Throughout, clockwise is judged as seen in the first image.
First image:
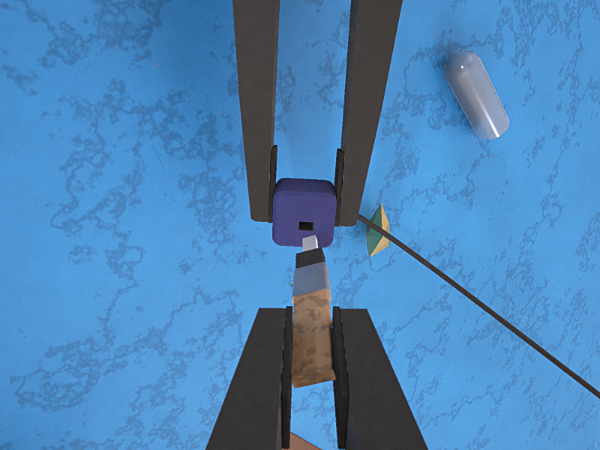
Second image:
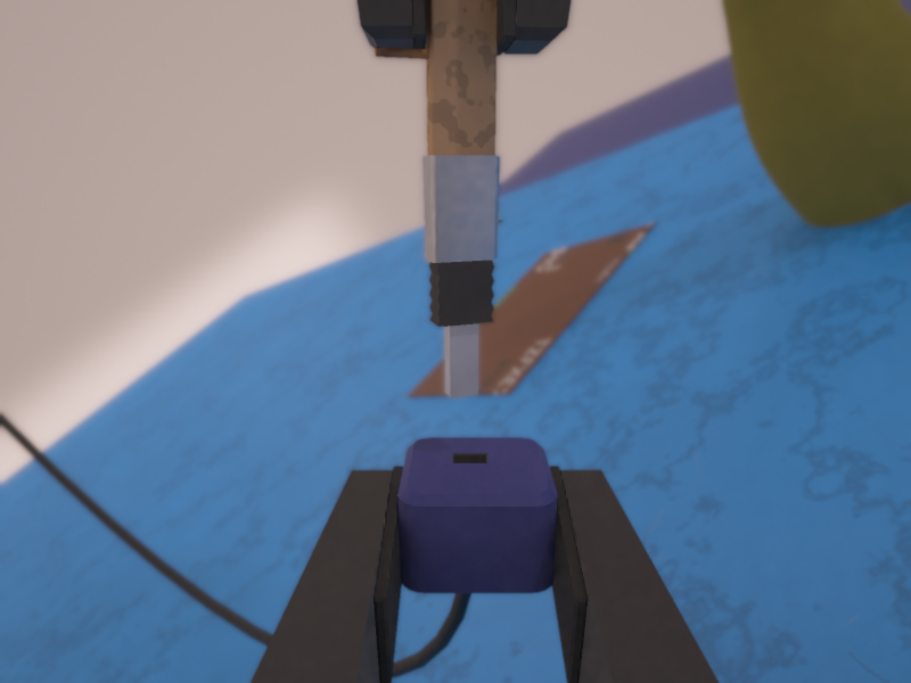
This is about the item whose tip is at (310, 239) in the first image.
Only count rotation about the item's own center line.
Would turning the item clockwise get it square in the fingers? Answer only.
yes

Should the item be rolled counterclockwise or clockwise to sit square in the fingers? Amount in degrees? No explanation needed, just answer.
17° clockwise
